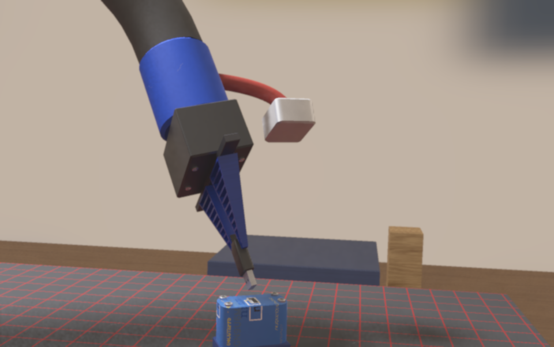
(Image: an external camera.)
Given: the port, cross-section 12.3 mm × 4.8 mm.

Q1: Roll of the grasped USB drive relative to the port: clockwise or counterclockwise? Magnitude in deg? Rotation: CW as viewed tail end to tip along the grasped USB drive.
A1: Can't tell exactly from this view: probably between 20.0° clockwise and 10.0° counterclockwise. A closer look or another angle would help.
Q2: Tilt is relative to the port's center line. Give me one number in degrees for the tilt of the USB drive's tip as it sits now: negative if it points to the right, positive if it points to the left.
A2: -20.6°
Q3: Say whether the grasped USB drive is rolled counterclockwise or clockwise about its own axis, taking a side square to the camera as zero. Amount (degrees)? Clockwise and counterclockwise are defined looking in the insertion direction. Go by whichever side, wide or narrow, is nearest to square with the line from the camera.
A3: Unclear from this view: somewhere between 11.0° counterclockwise and 41.0° counterclockwise. I'd look again from closer, or from another side.
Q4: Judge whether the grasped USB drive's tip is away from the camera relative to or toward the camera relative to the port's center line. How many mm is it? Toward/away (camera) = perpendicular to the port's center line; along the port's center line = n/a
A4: Unclear from this view: probably between 5.0 mm toward and 6.0 mm away. A closer look or another angle would help.
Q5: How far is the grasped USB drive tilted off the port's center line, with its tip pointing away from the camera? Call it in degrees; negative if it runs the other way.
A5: -27.8
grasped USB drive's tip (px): (252, 287)
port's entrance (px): (253, 300)
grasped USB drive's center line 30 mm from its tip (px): (239, 250)
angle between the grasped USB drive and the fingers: 0.0°
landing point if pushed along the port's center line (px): (252, 300)
